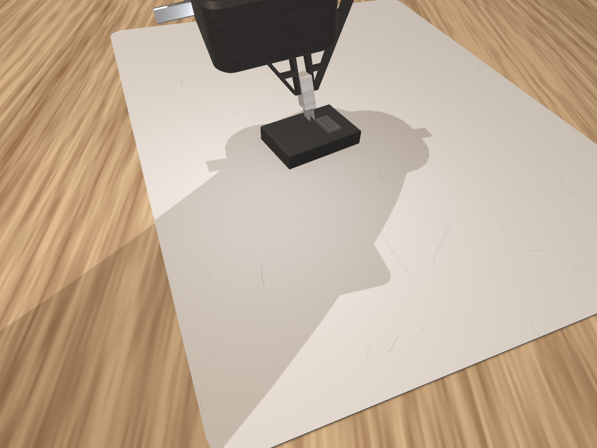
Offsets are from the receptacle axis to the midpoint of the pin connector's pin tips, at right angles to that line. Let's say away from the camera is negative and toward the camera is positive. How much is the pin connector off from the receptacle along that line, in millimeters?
+8 mm
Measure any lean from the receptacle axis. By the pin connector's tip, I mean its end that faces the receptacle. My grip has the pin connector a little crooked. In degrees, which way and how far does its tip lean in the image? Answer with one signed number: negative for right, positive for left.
-13°
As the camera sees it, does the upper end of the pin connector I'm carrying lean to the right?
No
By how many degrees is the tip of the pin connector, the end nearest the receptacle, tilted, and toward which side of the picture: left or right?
13° to the right
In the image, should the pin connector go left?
No
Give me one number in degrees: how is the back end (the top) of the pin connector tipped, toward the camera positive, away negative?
-13°
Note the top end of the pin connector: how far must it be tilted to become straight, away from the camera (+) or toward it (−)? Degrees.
-13°
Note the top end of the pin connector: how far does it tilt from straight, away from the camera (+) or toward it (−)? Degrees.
13°
